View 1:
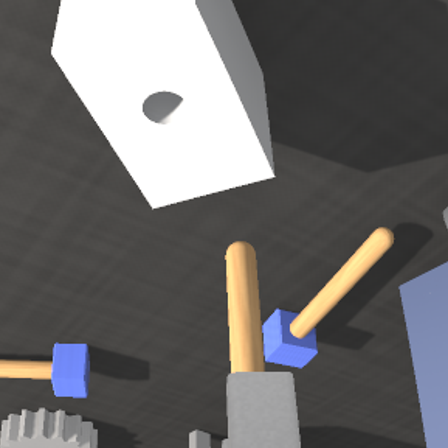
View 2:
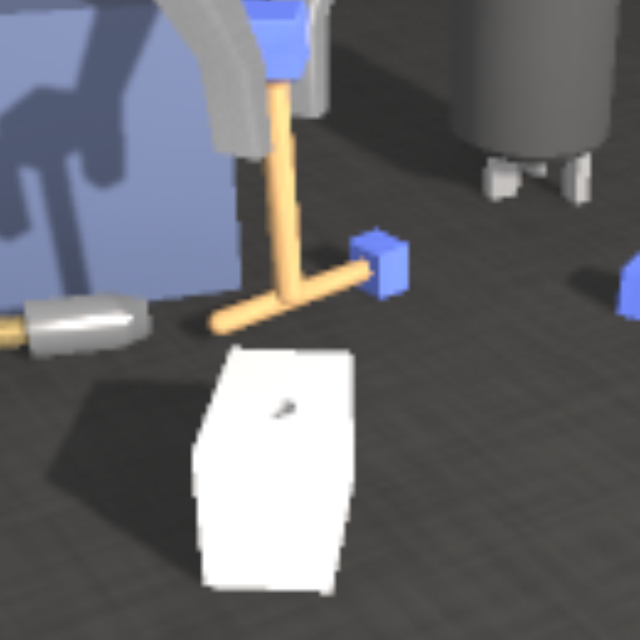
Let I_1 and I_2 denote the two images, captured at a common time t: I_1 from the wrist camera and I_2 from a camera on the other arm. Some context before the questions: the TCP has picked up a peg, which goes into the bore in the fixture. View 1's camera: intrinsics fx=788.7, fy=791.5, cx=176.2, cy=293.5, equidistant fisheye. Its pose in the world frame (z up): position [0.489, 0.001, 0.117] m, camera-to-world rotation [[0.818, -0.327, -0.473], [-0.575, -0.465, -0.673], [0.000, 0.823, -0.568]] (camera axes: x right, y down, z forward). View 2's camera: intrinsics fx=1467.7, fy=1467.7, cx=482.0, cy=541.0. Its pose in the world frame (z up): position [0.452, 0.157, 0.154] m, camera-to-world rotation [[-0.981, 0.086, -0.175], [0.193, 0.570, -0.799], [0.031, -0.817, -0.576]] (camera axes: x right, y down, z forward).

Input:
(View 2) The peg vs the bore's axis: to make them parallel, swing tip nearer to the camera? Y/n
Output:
Yes
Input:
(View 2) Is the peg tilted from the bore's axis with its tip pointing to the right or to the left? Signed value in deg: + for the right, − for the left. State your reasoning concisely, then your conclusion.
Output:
Tip at (289, 303)
50 mm back along its center line: (268, 35)
If it were straight, that would be at (276, 31)
The difference has a component of 7.9 px to the left
At about 6.06 px/mm, that's 7.9 / 6.06 = 1.3 mm
Its tail end leans asin(1.3 / 50) = 1° that way, so its tip points to the right
Final answer: 1
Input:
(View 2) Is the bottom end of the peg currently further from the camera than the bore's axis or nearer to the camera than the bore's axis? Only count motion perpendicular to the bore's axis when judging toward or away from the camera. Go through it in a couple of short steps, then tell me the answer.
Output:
View 2: tip at (289, 303), bore at (275, 407)
View 1: tip at (240, 245), bore at (164, 108)
Let g be the gap along the axis, d the offset away from view 2's camera, and s the offset to the right in view 2
s ≈ 3.5 mm
In view 2 it looks 19.2 mm out along the axis: 0.87 g + 0.5 d = 19.2
In view 1 it looks 13.6 mm across the axis (right is positive): 0.55 d - 0.84 s = 13.6
Solving: g = 4.8 mm, d = 30.1 mm
Final answer: Further
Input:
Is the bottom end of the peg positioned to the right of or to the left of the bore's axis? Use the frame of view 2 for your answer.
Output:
Right
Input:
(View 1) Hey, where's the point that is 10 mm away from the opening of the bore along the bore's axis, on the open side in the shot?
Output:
(163, 154)
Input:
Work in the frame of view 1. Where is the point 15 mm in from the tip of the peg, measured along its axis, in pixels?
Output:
(244, 314)
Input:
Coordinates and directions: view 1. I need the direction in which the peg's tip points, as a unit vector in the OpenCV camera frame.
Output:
[0.00, -0.79, 0.61]
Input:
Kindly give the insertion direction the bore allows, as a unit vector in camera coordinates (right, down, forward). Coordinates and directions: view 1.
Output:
[0.00, -0.82, 0.57]
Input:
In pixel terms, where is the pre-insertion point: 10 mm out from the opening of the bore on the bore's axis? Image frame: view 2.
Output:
(272, 355)
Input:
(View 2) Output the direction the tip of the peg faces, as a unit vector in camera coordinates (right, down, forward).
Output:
[-0.01, 0.79, 0.61]
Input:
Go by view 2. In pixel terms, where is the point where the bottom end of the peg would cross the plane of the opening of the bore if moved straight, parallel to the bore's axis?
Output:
(290, 326)
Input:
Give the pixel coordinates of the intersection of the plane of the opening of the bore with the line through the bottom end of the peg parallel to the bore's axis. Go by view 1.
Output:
(238, 224)
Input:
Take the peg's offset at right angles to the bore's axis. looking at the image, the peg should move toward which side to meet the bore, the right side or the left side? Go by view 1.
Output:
the left side
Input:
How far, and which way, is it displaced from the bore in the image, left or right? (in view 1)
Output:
11.6 mm right
